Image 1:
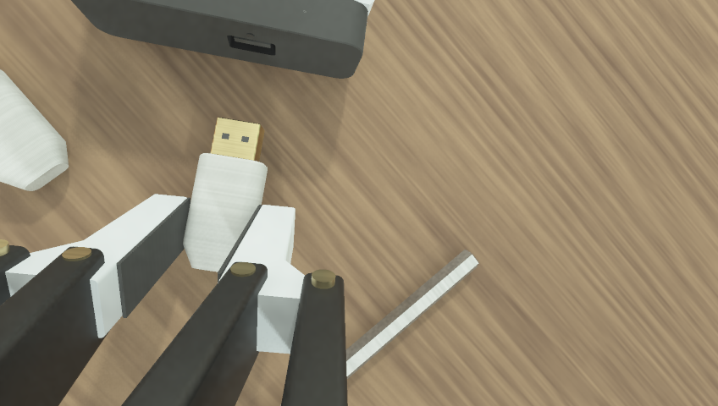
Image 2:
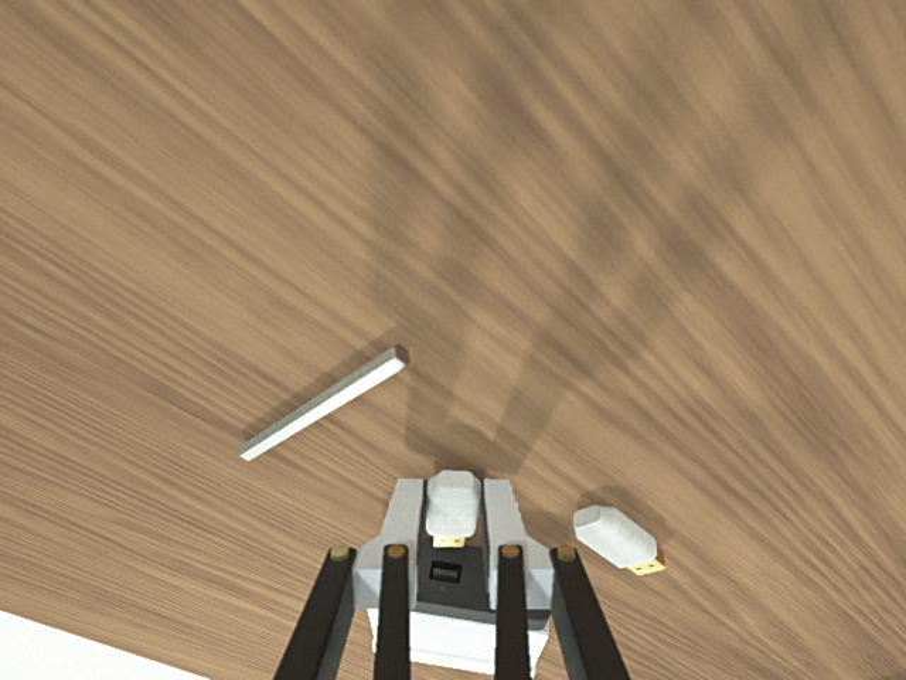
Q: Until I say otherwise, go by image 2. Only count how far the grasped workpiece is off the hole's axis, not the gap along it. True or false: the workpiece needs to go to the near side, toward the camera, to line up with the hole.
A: True

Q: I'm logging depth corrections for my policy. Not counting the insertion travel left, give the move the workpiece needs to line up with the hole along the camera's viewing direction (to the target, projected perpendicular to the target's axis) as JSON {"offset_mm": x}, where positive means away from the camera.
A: {"offset_mm": -4}

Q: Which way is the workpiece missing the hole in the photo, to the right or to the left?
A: It's missing it to the right.

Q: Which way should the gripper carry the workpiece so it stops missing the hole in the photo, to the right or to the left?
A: It should carry it to the left.

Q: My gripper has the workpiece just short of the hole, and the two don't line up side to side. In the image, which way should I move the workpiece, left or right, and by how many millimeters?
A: Left, 1 mm

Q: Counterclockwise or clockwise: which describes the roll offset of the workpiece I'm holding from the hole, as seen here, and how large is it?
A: Counterclockwise, 8°.

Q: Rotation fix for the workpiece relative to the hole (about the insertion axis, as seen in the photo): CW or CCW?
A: CW

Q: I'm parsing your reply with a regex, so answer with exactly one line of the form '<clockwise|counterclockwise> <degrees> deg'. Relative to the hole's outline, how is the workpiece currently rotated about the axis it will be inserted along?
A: counterclockwise 8 deg

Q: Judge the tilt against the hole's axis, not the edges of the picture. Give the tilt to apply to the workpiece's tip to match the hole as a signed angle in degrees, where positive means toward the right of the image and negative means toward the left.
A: +2°

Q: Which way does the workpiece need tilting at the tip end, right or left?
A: Right

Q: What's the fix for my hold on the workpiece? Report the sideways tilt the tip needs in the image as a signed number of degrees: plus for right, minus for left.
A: 2°
